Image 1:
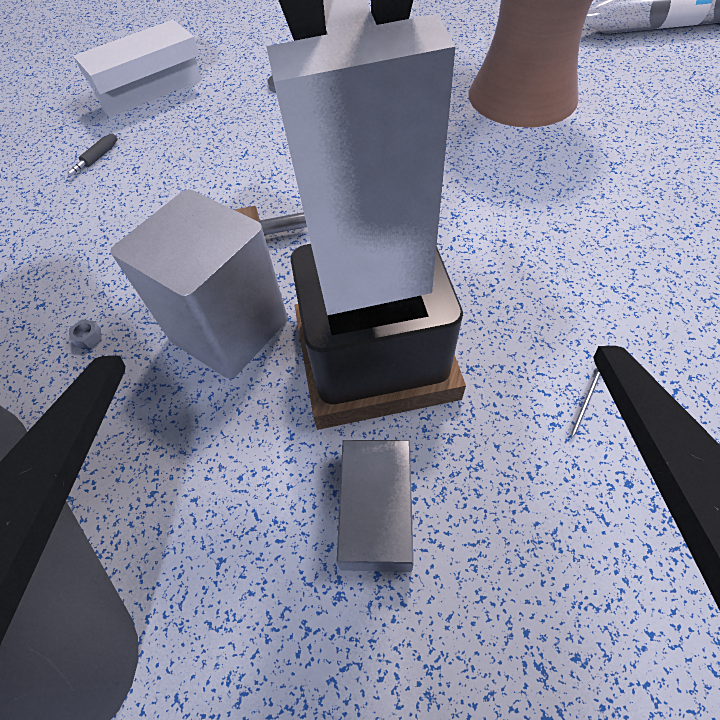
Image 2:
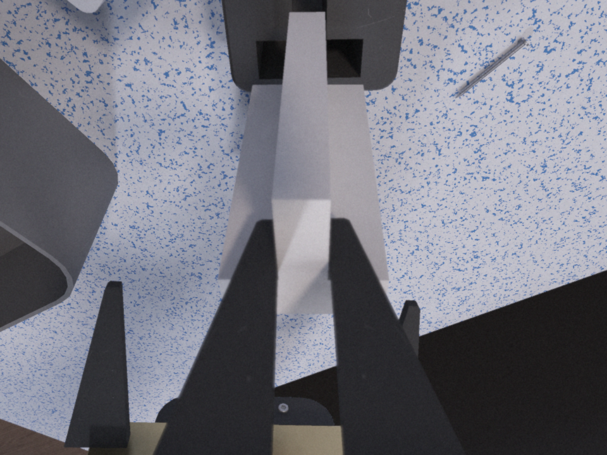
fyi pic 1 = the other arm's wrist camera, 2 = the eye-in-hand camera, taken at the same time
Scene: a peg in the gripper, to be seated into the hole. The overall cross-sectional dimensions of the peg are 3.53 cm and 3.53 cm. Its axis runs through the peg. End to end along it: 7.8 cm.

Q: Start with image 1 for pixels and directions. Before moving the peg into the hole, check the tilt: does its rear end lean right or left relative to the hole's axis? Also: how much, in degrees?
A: 1° left
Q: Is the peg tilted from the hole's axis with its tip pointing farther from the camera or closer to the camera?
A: Farther
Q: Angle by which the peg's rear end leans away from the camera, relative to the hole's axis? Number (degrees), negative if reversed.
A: -3
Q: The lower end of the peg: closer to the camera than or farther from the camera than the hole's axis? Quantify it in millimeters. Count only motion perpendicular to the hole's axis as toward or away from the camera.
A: 5.7 mm closer
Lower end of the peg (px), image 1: (368, 263)
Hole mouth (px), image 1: (370, 288)
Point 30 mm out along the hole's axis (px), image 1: (367, 230)
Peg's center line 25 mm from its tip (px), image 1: (363, 209)
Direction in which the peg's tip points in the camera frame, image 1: [0.07, 0.49, 0.87]
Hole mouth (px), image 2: (309, 26)
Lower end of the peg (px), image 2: (307, 70)
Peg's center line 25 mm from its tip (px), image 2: (306, 115)
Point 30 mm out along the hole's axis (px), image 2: (312, 67)
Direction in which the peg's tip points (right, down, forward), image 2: [0.02, -0.73, 0.68]
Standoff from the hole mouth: 20.0 mm
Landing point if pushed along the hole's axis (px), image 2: (306, 43)
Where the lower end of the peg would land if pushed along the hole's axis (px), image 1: (370, 300)
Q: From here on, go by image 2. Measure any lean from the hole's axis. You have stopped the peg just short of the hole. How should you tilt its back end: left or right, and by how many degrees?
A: Right, 2°
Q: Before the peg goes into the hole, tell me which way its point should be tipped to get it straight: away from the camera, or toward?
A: Away
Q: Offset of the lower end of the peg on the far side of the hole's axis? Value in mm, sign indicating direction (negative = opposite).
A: 5.6
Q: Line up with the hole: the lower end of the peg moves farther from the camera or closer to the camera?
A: Closer
